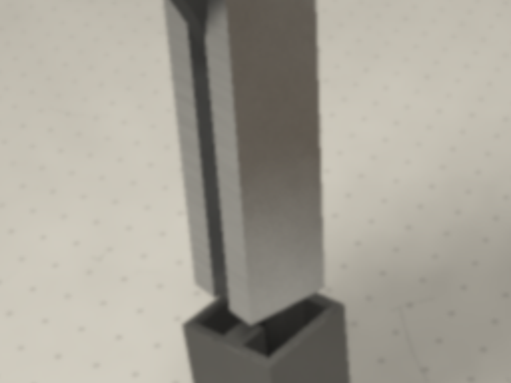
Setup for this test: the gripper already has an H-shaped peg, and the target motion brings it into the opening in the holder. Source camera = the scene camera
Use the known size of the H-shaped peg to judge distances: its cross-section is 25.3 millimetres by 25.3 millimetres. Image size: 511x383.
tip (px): (259, 287)
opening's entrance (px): (263, 313)
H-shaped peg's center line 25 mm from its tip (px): (254, 208)
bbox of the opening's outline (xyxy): [199, 278, 326, 351]
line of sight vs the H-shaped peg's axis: 55 degrees
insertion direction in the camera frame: [0.07, 0.79, 0.61]
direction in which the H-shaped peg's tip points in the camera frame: [0.03, 0.82, 0.57]
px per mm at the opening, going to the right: 3.6
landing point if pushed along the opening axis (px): (263, 313)
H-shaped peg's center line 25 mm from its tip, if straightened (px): (249, 211)
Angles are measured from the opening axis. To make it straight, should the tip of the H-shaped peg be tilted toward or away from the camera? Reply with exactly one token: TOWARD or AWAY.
AWAY
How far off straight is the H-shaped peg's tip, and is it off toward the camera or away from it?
3°, toward the camera
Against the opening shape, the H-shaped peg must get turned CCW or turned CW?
CCW
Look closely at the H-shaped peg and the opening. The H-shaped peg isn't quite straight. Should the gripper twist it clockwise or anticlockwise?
anticlockwise
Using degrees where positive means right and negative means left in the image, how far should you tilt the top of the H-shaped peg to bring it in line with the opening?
-3°
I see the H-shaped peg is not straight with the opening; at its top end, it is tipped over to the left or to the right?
It is tipped to the right.
